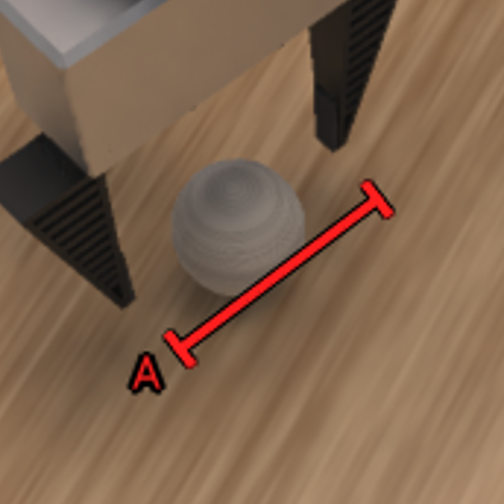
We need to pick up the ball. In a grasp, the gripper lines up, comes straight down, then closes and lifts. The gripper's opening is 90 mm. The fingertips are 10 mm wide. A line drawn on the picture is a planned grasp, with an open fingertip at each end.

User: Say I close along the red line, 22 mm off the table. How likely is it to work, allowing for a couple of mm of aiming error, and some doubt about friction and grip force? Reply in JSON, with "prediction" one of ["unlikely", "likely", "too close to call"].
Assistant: {"prediction": "unlikely"}
